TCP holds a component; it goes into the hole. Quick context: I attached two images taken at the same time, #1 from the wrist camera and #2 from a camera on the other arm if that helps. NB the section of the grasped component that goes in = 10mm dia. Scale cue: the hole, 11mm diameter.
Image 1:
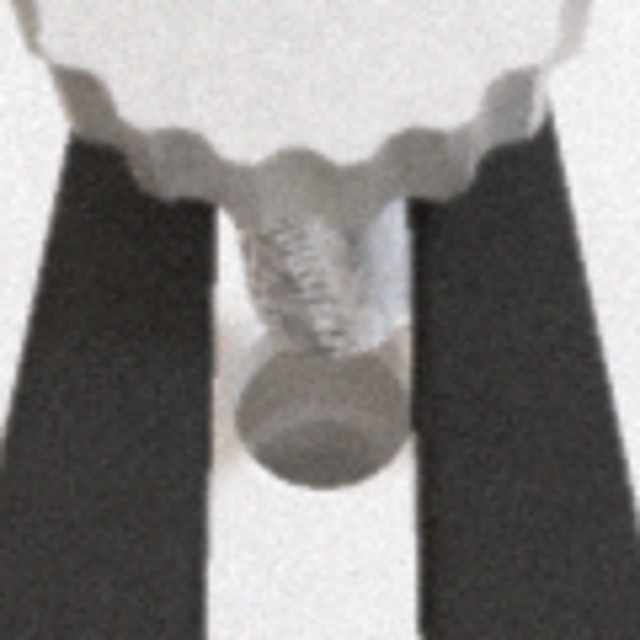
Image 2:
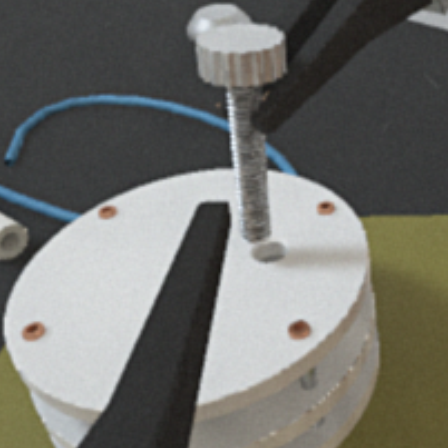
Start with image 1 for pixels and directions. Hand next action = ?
Swing the component's top 6° further from the camera, pivoting on its bottom. Move the component 0.4 cm nearer to the camera. Then slide it straight in.
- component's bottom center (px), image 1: (330, 277)
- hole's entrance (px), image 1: (324, 394)
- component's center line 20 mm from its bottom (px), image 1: (324, 184)
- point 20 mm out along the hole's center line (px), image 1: (325, 276)
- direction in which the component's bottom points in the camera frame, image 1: [0.01, 0.39, 0.92]
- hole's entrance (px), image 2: (270, 250)
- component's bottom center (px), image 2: (256, 236)
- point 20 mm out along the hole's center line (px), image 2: (260, 200)
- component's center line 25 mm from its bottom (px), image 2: (250, 167)
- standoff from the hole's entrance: 0.9 cm
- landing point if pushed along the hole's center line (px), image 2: (260, 256)
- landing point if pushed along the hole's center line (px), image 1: (330, 327)

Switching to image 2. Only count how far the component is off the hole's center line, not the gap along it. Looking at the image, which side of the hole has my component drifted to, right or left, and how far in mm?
Left, 3 mm

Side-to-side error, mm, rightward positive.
-3 mm

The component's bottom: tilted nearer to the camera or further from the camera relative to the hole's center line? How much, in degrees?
nearer, 3°

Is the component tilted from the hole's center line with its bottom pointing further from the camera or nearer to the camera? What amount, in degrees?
nearer, 3°
